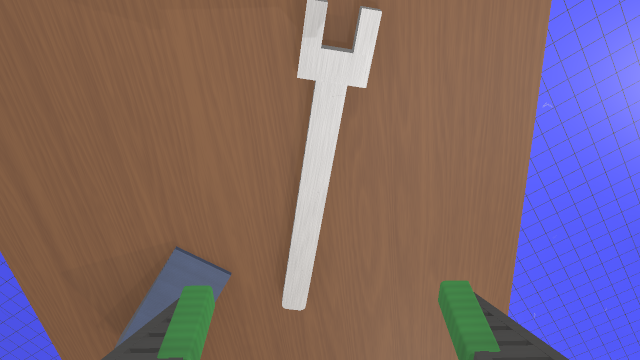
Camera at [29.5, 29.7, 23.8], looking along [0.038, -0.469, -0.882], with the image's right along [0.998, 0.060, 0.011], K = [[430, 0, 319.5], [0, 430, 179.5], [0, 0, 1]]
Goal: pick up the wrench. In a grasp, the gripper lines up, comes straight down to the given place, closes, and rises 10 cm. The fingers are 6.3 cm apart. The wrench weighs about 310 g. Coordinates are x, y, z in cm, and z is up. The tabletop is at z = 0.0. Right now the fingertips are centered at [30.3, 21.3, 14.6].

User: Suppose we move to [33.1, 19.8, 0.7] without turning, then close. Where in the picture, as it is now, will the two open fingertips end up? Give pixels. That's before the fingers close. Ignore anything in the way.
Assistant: [312, 148] and [420, 146]

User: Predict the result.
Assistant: A finger hits the wrench on the way in.

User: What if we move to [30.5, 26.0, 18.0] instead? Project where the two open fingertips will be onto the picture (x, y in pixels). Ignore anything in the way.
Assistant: [165, 223] and [558, 216]

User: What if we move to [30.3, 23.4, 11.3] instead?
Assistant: [231, 175] and [424, 171]

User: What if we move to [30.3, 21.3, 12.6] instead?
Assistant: [227, 250] and [422, 246]
